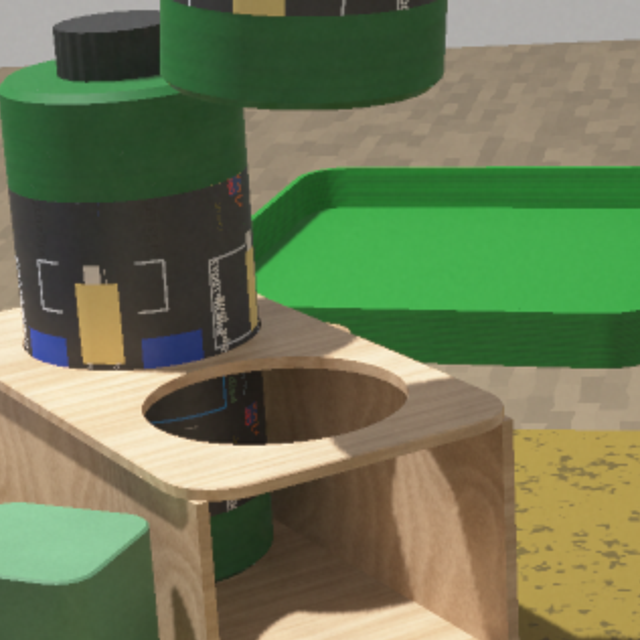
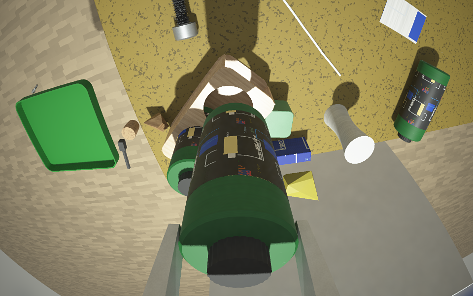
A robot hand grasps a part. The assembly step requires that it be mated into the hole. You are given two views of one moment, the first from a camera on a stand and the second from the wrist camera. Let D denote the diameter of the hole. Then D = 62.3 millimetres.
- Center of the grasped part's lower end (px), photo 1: x=300, y=79
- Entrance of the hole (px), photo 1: x=274, y=398
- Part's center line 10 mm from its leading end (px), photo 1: x=301, y=33
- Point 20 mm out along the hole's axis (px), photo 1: x=268, y=316
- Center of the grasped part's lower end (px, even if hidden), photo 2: x=235, y=132
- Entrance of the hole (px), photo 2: x=228, y=109
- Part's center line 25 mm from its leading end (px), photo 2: x=235, y=146
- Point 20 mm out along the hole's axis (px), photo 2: x=228, y=117
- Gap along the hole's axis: 76.1 mm
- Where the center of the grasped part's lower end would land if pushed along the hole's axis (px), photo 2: x=234, y=98
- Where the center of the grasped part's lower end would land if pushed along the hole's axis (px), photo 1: x=320, y=412
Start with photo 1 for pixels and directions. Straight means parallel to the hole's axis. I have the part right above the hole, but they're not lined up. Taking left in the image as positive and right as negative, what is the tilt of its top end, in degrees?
-5°
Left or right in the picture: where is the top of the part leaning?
Right
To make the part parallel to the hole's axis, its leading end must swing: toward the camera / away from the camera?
Toward
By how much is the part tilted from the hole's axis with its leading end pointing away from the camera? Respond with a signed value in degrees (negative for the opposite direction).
+2
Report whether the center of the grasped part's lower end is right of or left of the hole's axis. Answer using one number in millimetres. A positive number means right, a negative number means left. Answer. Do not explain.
+10.4
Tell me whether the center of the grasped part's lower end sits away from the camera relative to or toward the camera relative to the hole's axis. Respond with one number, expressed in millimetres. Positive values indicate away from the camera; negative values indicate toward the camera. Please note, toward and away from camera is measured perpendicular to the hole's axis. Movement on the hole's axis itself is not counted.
-12.0
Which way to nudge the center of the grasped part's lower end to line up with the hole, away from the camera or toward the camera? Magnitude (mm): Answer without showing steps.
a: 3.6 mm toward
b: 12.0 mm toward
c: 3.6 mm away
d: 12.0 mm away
d
